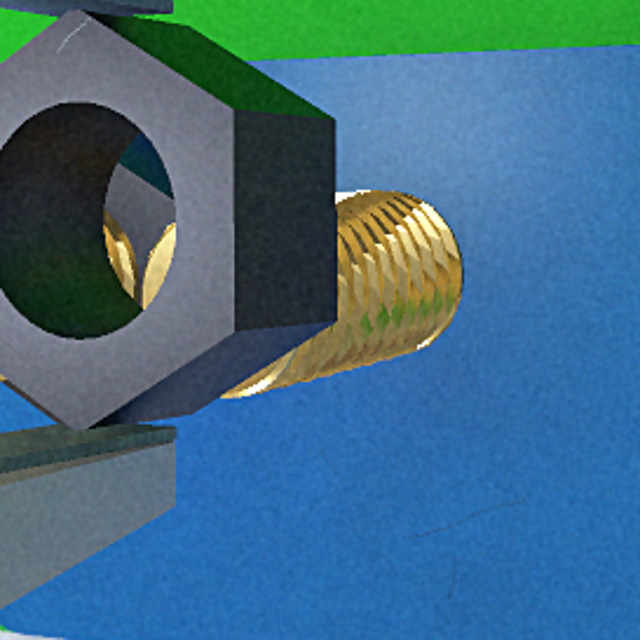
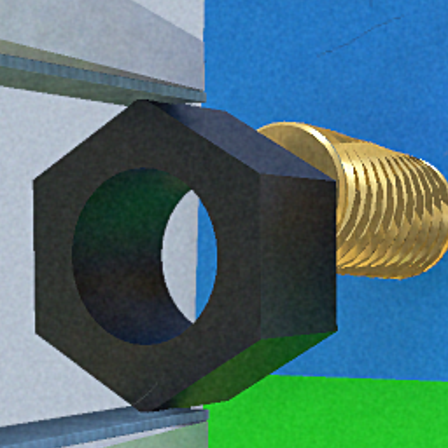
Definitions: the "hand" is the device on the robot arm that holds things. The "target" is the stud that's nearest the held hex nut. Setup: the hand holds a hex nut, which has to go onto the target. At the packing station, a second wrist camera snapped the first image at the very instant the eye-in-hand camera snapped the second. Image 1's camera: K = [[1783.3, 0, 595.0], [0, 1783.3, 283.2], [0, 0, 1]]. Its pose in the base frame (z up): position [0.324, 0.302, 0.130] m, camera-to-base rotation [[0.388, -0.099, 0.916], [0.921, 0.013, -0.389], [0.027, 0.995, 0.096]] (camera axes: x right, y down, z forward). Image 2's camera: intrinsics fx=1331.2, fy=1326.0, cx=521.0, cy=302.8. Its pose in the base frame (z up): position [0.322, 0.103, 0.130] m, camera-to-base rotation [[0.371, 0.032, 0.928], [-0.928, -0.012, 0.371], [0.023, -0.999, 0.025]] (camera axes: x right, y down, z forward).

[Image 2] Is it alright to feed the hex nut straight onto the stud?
Not yet. Swing the hex nut's back end 3.8 degrees toward the top of the picture, pivoting on its leading end. Shift the hex nut 9 mm toward the top of the picture and 1 mm toward the viewer. Then slide it straight on.
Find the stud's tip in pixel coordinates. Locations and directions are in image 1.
(217, 304)
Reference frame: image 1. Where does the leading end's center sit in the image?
(192, 220)
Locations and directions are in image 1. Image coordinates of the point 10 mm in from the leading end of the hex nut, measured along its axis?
(127, 220)
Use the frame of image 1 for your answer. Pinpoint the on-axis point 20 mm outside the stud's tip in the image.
(87, 328)
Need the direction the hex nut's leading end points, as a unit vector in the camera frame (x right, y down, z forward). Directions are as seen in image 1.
[0.38, -0.03, 0.92]
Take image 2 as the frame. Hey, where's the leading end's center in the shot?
(228, 256)
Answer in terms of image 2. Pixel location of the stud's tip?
(279, 193)
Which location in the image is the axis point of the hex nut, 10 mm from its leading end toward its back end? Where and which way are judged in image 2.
(179, 256)
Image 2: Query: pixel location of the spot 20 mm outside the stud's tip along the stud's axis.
(187, 174)
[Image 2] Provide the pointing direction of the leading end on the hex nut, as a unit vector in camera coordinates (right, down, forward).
[0.38, -0.03, 0.92]
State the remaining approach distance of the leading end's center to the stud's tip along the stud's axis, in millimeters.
7 mm
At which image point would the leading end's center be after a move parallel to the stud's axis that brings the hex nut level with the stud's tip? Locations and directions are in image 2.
(259, 260)
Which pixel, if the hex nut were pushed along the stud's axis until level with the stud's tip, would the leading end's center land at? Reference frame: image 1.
(236, 215)
